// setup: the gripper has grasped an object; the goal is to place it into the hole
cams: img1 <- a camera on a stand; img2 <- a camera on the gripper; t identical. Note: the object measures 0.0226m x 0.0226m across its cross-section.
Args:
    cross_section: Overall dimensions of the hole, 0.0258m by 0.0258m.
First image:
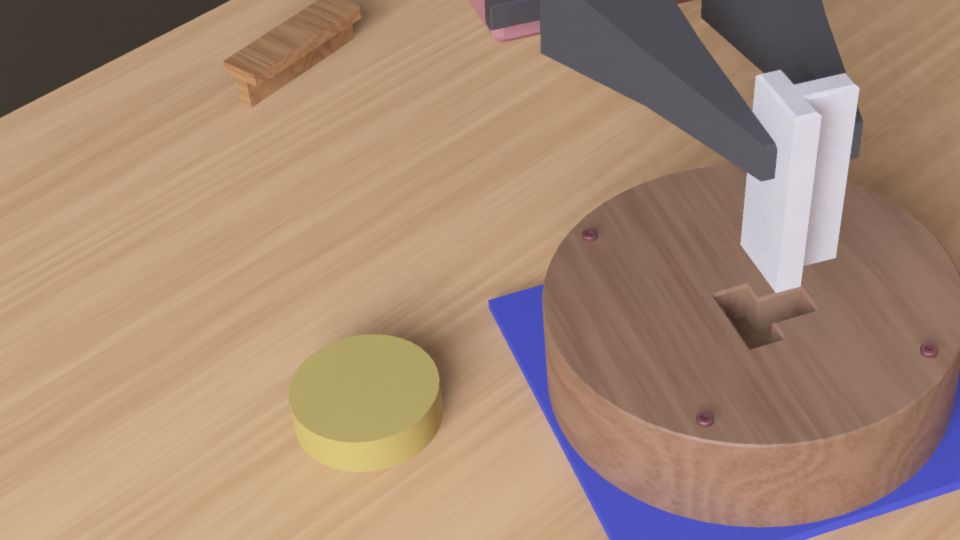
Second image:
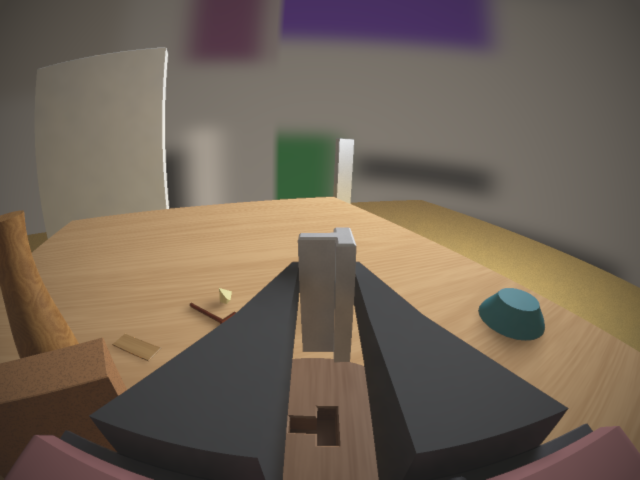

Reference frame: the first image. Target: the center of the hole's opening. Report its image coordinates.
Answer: (770, 309)

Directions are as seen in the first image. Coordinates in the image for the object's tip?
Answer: (793, 261)

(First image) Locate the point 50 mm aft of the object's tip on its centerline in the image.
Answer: (810, 118)

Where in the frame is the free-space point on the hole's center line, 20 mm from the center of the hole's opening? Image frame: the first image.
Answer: (773, 260)

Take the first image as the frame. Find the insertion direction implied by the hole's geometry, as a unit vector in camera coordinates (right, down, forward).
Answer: [0.08, 0.75, 0.66]

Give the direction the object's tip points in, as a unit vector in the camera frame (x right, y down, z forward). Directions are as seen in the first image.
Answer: [0.03, 0.76, 0.65]

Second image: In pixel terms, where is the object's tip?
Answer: (325, 348)

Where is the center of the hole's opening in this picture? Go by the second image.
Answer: (313, 425)

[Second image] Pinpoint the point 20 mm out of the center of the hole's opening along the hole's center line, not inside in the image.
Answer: (314, 403)

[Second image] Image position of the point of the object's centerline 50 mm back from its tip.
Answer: (325, 257)

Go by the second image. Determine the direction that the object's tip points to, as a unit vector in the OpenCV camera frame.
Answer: [0.01, 0.94, 0.33]

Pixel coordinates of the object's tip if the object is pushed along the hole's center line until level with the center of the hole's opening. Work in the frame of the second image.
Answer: (322, 396)

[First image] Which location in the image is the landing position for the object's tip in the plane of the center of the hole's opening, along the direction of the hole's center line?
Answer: (787, 357)

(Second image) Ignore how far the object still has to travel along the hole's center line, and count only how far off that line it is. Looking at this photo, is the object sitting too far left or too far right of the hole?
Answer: It's sitting too far right.

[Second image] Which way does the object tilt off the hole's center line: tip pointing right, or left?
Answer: right

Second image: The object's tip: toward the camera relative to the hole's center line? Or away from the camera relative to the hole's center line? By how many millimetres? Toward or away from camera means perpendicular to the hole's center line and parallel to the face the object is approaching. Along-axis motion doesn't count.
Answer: away, 21.6 mm

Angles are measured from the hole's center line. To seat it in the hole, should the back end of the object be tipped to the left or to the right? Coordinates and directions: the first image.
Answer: left

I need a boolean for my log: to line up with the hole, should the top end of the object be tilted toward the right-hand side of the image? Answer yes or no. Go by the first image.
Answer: no
